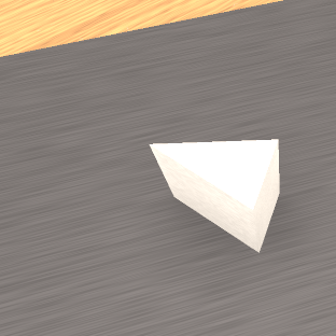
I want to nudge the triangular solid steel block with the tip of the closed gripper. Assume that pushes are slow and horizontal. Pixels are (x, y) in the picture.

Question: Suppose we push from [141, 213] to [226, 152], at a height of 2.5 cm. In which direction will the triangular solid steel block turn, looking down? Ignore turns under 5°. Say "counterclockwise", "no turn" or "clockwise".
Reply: clockwise
